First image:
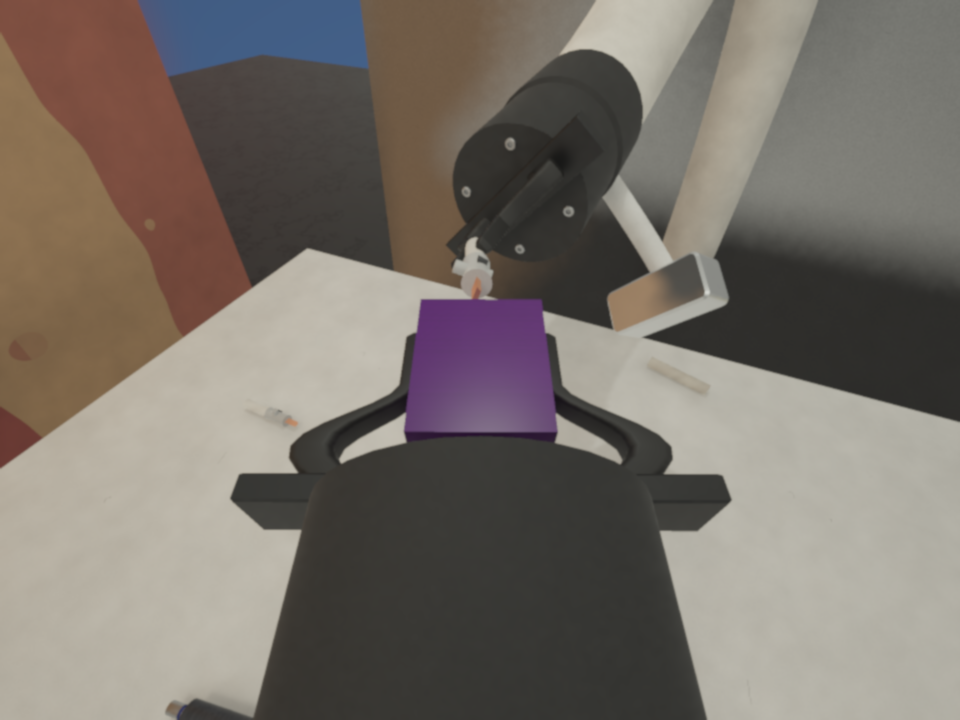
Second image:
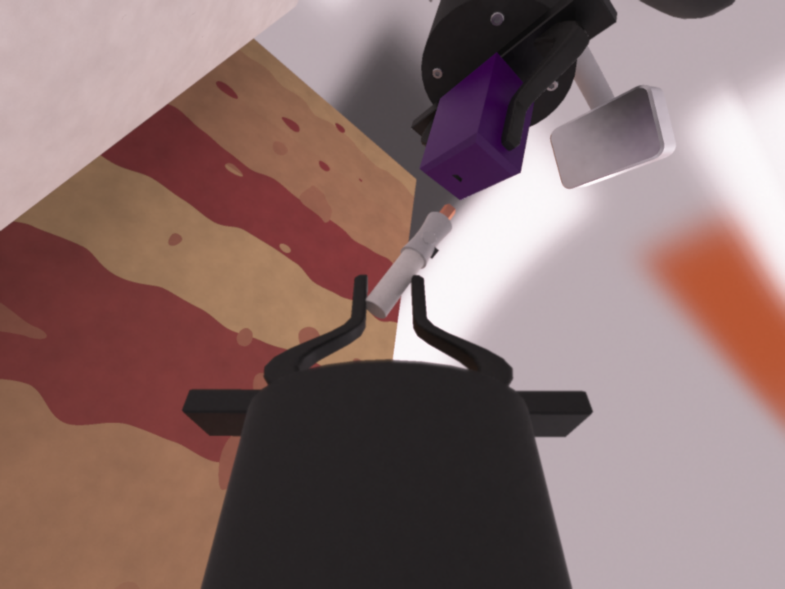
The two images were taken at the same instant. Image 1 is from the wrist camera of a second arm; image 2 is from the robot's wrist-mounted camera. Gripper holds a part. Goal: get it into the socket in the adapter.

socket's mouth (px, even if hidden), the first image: (466, 328)
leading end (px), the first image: (477, 294)
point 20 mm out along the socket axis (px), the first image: (467, 283)
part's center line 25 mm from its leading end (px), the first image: (476, 269)
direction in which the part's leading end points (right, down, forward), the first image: [0.02, 0.50, -0.87]
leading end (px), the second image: (451, 207)
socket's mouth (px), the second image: (458, 177)
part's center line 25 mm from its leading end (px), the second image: (419, 250)
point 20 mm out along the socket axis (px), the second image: (447, 219)
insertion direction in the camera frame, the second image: [0.26, -0.91, 0.32]
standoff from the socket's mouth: 16.7 mm
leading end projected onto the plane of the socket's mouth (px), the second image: (460, 172)
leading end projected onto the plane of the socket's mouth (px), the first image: (476, 333)
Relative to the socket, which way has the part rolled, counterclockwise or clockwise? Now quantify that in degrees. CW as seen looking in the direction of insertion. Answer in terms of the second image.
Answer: counterclockwise, 21.3 deg
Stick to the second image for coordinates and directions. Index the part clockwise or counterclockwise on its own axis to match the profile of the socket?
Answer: clockwise
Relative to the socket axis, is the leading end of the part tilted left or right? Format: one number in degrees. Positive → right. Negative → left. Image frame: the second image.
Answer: 17.0
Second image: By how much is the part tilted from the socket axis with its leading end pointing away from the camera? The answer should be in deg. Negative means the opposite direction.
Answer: 11.8
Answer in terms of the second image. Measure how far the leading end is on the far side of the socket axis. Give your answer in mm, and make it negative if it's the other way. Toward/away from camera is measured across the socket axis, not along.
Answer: -3.5
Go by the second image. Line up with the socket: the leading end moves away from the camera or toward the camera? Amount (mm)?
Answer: away, 3.5 mm
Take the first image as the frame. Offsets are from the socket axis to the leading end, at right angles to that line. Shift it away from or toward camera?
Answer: Toward
